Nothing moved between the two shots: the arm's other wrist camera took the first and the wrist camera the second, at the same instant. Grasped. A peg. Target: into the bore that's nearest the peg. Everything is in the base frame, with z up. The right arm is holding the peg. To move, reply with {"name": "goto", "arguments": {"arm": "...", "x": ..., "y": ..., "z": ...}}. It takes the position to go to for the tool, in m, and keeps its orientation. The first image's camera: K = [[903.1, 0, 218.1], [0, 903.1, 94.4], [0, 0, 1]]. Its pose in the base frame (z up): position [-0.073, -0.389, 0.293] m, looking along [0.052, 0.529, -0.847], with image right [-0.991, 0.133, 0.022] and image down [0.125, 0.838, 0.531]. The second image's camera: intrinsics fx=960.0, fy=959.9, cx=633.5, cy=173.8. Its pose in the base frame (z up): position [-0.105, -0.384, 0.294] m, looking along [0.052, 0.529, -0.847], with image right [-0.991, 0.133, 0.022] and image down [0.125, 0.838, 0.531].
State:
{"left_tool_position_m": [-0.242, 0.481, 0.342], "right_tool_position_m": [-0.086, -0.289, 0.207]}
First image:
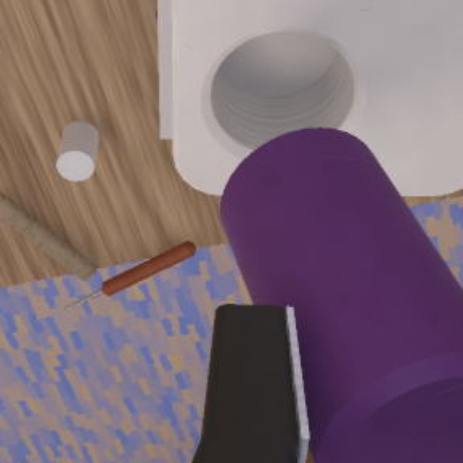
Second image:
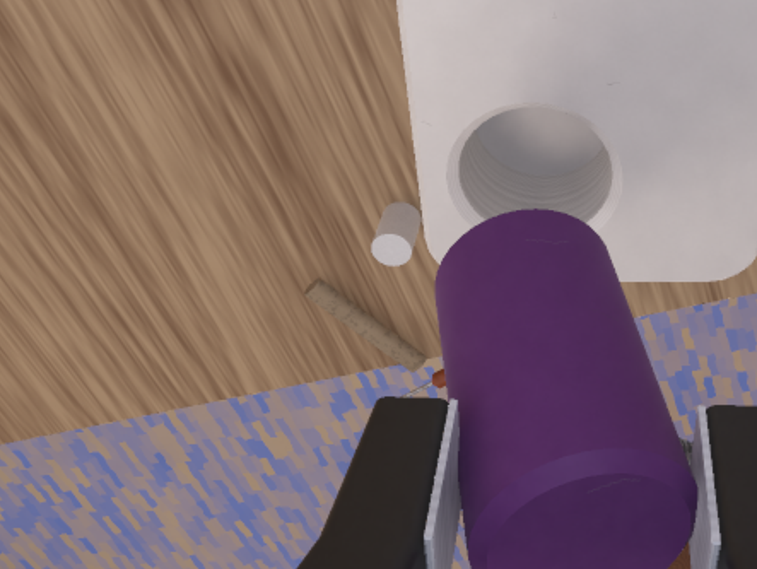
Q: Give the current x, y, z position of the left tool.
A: [-0.242, 0.481, 0.342]

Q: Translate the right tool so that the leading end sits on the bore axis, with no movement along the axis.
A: {"name": "goto", "arguments": {"arm": "right", "x": -0.086, "y": -0.289, "z": 0.207}}

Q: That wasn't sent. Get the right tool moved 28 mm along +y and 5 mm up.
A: {"name": "goto", "arguments": {"arm": "right", "x": -0.086, "y": -0.261, "z": 0.212}}
